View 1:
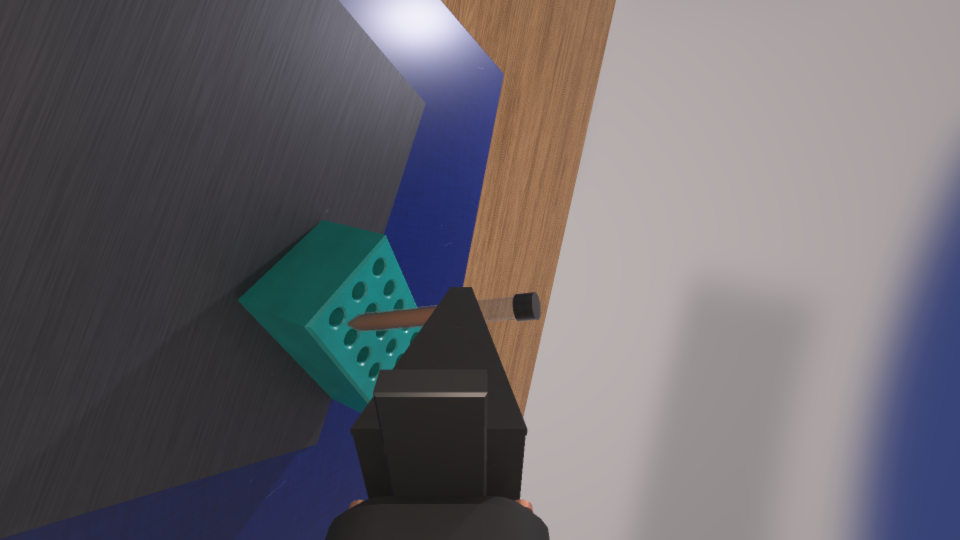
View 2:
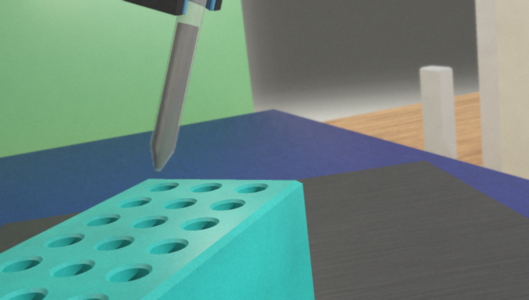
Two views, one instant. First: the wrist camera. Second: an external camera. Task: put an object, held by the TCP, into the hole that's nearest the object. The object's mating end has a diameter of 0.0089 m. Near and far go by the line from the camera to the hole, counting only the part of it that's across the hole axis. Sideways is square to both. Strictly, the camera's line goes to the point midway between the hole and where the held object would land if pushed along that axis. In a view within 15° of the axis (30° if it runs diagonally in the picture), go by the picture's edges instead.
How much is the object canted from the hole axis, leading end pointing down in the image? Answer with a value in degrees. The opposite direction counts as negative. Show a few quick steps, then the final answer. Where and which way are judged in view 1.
Leading end at [348, 324]
50 mm back along its center line: [436, 315]
If it were straight, that would be at [435, 356]
The difference has a component of 38.2 px up in the image
At about 2.36 px/mm, that's 38.2 / 2.36 = 16.2 mm
Its tail end leans asin(16.2 / 50) = 19° that way, so its leading end points down in the image
Final answer: 19
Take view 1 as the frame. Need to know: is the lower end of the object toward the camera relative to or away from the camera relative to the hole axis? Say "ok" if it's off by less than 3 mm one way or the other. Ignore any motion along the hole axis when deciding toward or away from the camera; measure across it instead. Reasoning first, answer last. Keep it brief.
View 1: leading end at [348, 324], hole at [337, 318]
View 2: leading end at [157, 170], hole at [163, 186]
Let g be the gap along the axis, d the offset away from view 1's camera, and s the offset downward in view 1
s ≈ 0.9 mm
In view 1 it looks 5.5 mm out along the axis: 0.76 g + 0.65 d = 5.5
In view 2 it looks 6.0 mm out along the axis: 0.97 g - 0.24 d + 0.05 s = 6.0
Solving: g = 6.4 mm, d = 1.0 mm
Final answer: ok
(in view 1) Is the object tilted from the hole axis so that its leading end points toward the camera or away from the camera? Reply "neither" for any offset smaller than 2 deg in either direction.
away
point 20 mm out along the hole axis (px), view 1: [369, 329]
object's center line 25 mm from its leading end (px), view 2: [171, 101]
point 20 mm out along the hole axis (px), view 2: [154, 132]
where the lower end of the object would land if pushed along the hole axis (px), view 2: [159, 187]
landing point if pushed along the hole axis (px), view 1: [338, 320]
